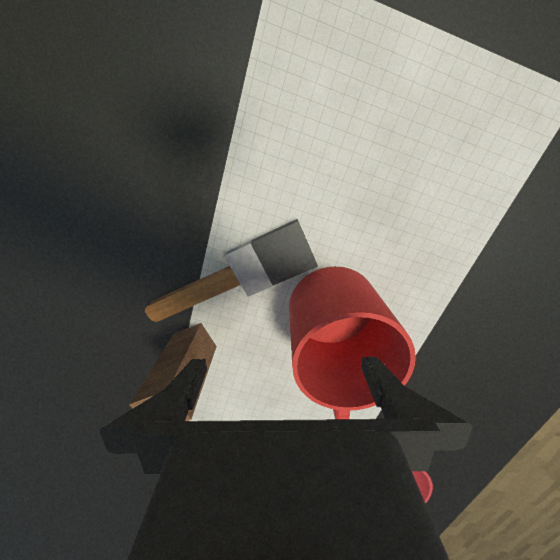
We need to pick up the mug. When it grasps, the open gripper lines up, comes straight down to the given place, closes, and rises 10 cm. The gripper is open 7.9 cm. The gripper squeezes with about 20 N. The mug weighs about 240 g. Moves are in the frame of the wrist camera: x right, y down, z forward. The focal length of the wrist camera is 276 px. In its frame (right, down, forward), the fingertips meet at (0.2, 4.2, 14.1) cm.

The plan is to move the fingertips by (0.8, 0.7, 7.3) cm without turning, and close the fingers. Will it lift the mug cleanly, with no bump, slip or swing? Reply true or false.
true
